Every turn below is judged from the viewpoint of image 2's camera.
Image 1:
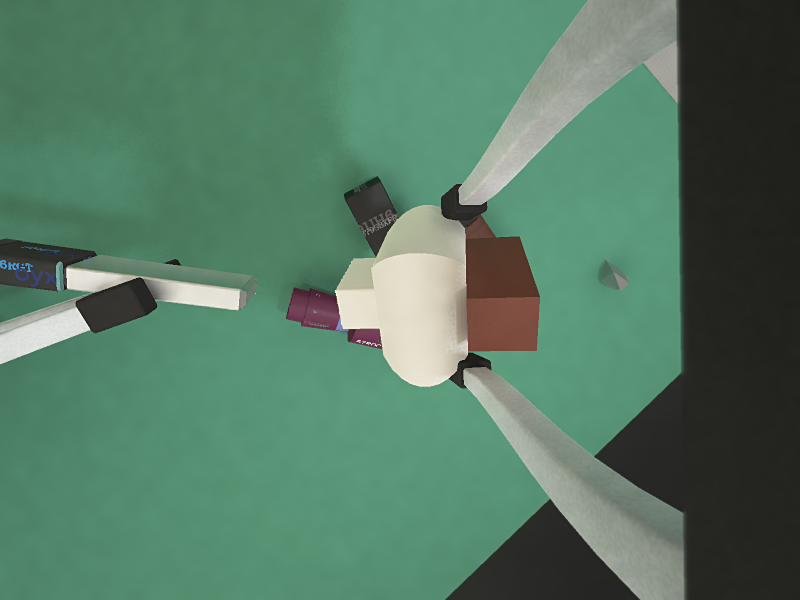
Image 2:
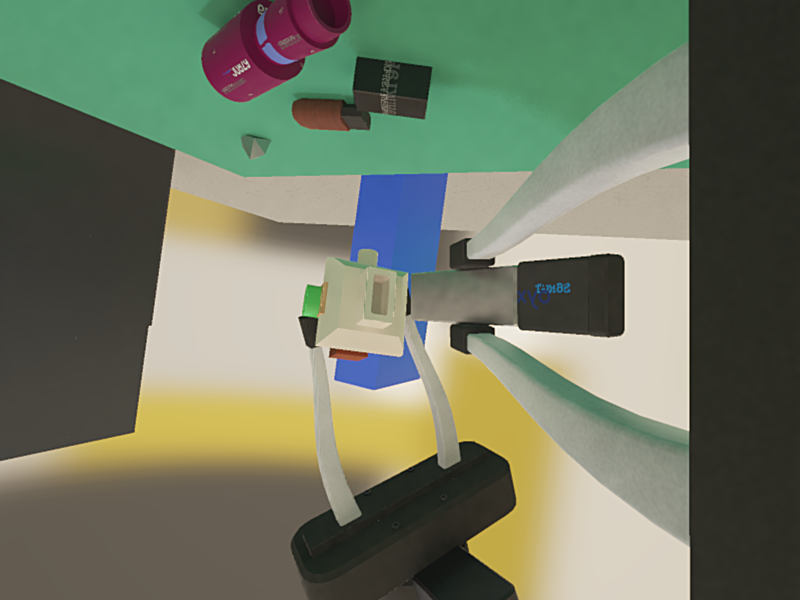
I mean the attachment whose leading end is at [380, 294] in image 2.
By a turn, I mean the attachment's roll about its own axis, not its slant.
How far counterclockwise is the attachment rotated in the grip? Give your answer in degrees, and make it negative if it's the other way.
-27

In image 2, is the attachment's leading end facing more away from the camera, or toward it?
toward

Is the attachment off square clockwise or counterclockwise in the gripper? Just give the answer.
clockwise
